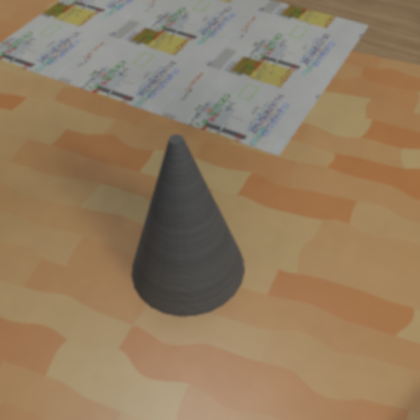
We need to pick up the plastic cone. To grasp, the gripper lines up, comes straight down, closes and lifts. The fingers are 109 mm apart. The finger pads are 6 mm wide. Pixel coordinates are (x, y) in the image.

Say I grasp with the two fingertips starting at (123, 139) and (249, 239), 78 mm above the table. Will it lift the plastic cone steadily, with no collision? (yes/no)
yes
